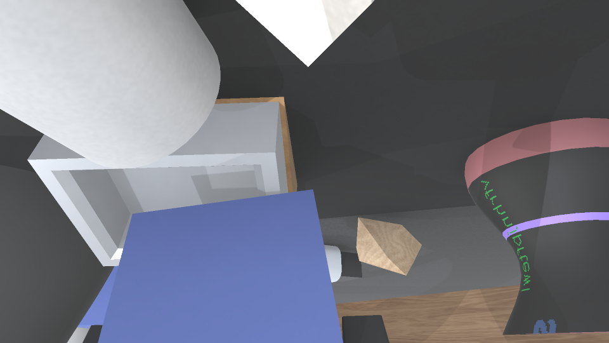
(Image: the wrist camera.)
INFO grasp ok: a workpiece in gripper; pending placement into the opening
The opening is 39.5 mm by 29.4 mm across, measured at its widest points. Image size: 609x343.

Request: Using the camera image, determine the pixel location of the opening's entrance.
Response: (176, 217)

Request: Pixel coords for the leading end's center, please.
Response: (235, 242)

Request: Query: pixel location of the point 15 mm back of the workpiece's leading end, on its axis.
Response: (235, 297)

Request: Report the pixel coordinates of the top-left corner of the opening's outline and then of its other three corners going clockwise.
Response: (64, 177), (252, 171), (267, 251), (115, 254)

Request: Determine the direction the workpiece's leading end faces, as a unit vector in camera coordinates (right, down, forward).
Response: [-0.12, -0.64, 0.76]

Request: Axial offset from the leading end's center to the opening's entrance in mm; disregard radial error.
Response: 3.6 mm

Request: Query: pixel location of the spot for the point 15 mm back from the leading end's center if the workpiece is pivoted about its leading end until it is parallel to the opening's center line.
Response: (227, 301)

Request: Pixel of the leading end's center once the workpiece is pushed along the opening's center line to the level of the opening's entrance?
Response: (237, 230)

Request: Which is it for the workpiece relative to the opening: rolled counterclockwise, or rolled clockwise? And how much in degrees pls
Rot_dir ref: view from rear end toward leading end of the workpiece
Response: Counterclockwise, 2°

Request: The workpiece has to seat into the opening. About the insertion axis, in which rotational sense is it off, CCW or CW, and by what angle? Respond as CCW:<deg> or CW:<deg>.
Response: CCW:2

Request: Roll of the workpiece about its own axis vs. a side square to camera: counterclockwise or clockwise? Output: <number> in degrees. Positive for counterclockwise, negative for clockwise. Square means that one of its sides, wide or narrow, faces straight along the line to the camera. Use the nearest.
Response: 11

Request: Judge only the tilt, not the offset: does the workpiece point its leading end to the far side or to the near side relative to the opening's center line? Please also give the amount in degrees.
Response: Far side, 7°

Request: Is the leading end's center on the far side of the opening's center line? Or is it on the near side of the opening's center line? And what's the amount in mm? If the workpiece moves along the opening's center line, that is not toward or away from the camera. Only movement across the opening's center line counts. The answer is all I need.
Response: Far side, 0.9 mm

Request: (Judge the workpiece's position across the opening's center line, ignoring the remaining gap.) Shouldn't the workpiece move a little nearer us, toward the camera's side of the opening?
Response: Yes

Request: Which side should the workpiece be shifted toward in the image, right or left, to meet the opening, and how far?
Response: Left, 14.5 mm

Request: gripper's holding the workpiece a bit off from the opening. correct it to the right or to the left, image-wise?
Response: to the left

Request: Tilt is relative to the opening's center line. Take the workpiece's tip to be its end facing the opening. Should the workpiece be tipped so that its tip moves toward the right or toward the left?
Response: Its tip should move toward the right.

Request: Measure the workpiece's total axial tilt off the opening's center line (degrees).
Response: 9°
